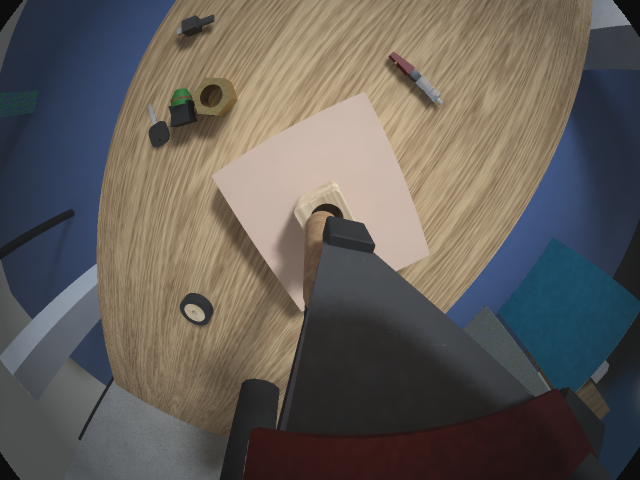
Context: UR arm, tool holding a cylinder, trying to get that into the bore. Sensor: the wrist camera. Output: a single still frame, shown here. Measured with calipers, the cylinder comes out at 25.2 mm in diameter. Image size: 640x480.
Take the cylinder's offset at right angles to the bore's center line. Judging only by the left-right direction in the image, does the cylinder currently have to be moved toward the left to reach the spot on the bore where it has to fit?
No
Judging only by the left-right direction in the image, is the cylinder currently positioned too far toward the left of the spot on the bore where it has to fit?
Yes
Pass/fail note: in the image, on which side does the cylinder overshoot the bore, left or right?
Left
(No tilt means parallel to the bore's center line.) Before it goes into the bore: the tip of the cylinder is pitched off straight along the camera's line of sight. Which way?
Away from the lens
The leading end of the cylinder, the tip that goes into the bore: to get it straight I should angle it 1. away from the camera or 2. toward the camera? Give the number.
2
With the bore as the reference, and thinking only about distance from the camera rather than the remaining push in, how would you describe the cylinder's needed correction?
Closer to the camera
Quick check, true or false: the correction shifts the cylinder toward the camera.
True
